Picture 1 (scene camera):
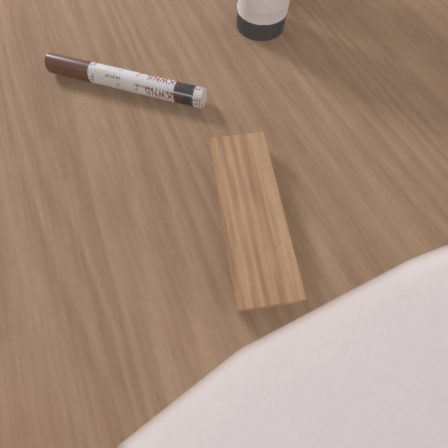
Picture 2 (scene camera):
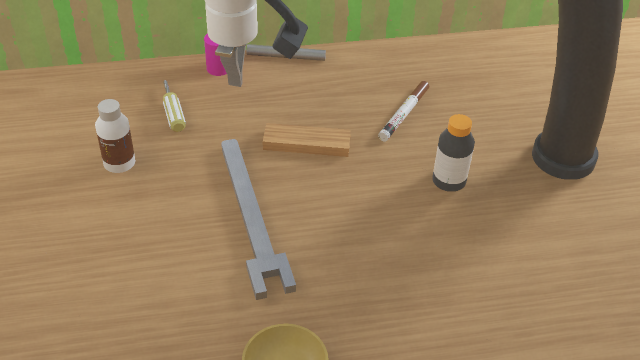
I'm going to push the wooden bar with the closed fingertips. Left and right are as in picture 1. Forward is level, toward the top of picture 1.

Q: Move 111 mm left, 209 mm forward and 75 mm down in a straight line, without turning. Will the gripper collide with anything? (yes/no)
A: no
